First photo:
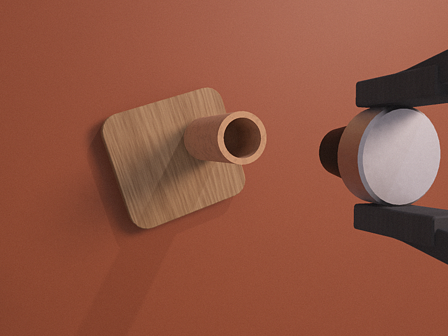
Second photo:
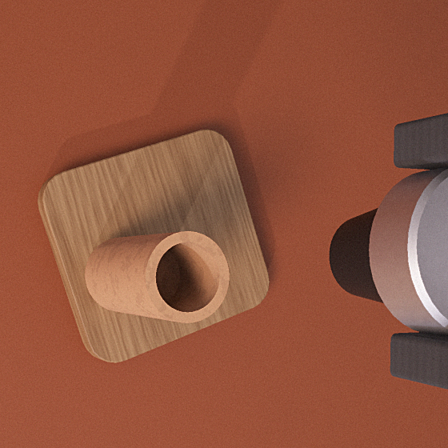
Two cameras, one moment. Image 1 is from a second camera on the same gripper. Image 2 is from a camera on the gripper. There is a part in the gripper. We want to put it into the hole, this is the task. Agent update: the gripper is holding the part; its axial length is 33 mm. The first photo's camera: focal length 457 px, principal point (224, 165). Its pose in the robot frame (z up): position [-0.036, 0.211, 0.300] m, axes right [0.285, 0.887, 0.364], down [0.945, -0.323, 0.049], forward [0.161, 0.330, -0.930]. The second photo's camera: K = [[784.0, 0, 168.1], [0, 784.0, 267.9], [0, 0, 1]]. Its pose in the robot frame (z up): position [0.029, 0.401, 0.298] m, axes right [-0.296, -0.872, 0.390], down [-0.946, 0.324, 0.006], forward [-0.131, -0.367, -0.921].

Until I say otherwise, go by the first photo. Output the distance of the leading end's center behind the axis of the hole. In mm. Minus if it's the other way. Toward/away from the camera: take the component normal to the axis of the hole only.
-0.4

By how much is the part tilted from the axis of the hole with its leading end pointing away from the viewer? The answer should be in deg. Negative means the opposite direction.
1

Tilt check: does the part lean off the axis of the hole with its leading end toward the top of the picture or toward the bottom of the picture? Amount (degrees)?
up, 2°

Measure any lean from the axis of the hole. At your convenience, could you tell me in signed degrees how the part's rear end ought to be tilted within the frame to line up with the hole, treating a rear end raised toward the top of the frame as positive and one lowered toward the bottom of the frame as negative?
+2°
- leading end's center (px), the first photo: (339, 151)
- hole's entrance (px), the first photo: (242, 137)
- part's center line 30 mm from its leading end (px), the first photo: (397, 156)
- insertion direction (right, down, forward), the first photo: [-0.36, -0.05, 0.93]
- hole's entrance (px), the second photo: (188, 277)
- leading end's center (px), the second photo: (362, 256)
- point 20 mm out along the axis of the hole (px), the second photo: (216, 278)
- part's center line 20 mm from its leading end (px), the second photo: (429, 252)
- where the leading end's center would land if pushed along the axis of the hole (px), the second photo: (189, 258)
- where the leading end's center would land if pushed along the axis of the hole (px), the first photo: (241, 148)
